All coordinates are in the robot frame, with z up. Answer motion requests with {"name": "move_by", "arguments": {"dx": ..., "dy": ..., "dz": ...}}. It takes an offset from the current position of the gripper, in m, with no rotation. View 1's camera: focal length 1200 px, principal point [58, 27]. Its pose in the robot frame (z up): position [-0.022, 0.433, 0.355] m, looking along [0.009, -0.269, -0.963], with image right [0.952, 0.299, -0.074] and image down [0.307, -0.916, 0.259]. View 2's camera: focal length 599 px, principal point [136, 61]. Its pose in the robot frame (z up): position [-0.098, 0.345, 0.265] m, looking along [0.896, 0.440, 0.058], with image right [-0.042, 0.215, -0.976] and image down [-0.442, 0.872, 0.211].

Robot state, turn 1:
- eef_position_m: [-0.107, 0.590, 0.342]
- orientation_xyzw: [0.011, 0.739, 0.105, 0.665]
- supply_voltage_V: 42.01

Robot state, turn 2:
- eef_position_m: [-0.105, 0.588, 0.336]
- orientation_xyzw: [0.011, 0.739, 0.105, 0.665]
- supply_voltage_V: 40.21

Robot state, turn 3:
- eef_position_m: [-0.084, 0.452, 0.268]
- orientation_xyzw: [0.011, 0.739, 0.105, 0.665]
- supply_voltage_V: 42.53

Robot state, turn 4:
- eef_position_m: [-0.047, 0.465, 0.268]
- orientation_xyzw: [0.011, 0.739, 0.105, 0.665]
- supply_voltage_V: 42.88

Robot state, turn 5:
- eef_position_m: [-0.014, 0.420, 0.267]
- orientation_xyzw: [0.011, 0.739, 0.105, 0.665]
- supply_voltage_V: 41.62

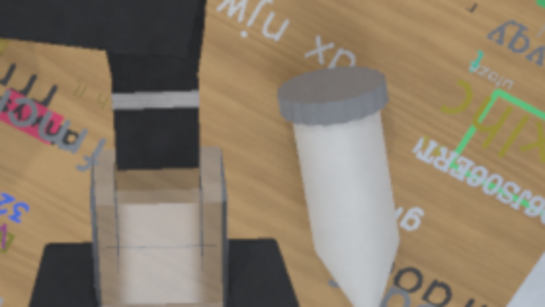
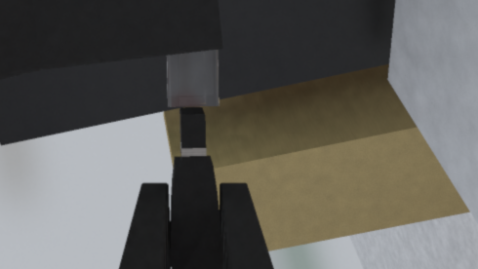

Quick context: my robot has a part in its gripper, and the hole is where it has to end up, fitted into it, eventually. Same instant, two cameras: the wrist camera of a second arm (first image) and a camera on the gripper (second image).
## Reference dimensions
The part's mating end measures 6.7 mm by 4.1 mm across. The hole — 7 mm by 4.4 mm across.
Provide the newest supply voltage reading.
41.62 V
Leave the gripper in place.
{"name": "move_by", "arguments": {"dx": 0.000, "dy": 0.000, "dz": 0.000}}
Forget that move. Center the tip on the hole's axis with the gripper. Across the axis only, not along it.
{"name": "move_by", "arguments": {"dx": 0.000, "dy": 0.000, "dz": 0.000}}
